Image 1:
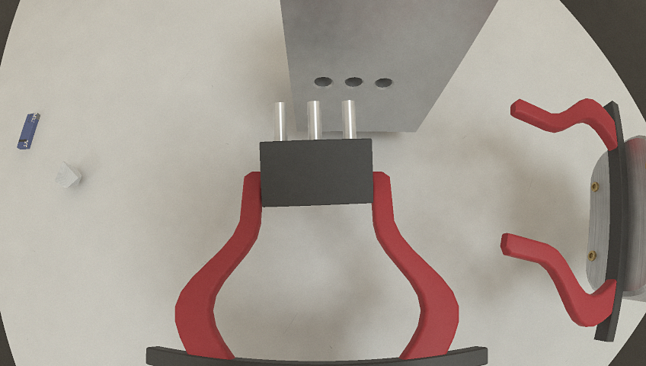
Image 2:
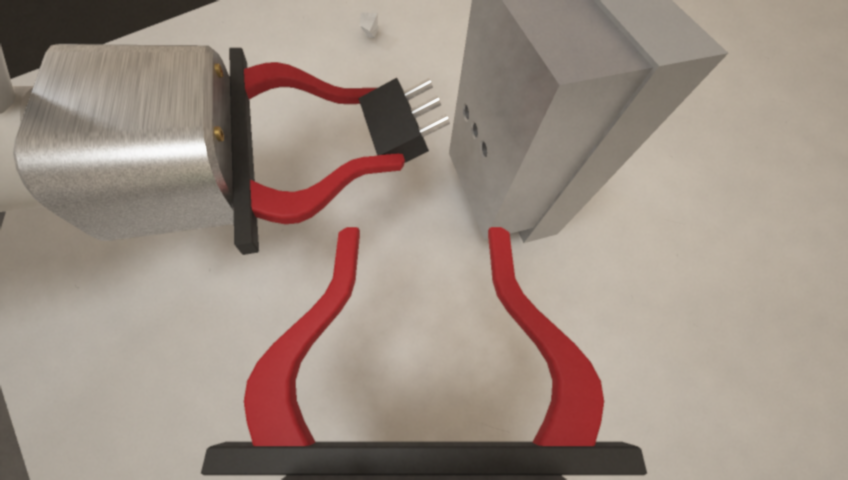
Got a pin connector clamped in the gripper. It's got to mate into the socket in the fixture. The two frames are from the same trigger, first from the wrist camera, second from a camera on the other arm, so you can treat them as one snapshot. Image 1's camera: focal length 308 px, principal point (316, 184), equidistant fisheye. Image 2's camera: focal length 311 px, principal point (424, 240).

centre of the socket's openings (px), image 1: (353, 83)
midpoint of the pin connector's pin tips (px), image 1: (314, 102)
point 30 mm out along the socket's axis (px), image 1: (358, 154)
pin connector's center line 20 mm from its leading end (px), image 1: (315, 159)
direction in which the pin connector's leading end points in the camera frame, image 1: [-0.03, -1.00, -0.08]
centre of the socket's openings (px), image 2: (474, 130)
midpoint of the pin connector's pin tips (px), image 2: (439, 100)
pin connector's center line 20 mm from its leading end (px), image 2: (401, 120)
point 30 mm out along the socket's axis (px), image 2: (413, 142)
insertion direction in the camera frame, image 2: [0.96, -0.24, 0.15]
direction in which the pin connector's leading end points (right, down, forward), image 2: [0.90, -0.40, -0.17]
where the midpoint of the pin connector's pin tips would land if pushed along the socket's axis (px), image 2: (465, 95)
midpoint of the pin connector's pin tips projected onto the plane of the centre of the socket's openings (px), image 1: (313, 72)

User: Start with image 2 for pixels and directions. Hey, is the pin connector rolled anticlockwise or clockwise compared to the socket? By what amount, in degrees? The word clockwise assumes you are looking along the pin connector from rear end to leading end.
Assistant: 2° clockwise

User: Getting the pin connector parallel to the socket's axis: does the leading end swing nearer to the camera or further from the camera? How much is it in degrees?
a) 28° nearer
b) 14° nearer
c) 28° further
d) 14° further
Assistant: d

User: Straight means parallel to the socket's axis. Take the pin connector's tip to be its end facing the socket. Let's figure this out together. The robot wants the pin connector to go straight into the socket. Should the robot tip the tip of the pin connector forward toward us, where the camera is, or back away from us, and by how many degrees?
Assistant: Back away from us, 14 degrees.

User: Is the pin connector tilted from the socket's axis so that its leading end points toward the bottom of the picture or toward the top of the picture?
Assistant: up

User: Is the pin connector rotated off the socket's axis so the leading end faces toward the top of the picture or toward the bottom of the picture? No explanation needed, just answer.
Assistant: up

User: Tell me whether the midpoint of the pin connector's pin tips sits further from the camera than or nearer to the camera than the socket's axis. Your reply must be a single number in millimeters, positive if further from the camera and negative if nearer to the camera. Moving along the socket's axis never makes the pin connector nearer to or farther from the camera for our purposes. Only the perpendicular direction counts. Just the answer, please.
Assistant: 6

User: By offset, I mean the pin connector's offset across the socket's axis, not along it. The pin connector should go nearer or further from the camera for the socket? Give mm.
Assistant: Nearer, 6 mm.

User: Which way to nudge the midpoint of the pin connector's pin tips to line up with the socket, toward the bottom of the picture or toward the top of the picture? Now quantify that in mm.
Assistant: 16 mm down

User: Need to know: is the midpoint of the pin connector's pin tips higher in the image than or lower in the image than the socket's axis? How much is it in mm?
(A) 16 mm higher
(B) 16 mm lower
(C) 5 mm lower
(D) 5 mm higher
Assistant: A

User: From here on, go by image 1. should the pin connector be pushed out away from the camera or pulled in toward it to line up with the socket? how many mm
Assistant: pushed out away from the camera, 8 mm

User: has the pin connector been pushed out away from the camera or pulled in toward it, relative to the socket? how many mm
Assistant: pulled in toward the camera, 8 mm
